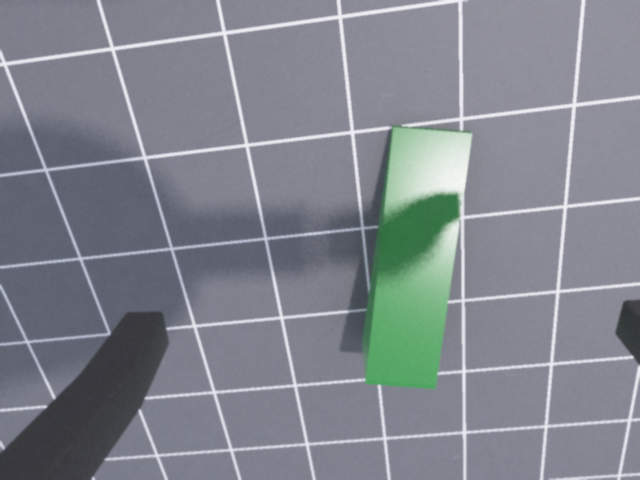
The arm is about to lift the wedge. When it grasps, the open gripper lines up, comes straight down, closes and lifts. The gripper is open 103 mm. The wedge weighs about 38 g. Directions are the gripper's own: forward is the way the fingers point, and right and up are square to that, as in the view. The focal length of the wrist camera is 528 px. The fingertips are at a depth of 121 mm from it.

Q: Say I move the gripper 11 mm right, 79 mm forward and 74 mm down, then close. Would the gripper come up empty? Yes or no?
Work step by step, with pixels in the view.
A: Open fingertips: (274, 355) and (518, 350)
Their height above the table: 12 mm
Way in: clear.
The fingers overlap it by 15 mm from their tips.
Width at the pads: 28 mm
Once gripped, the pads press on it head-on.
Weight: about 38 g
Center of mass: (408, 287), 33 mm horizontally from the middle of where it's gripped
The pads can hold that.
Answer: No
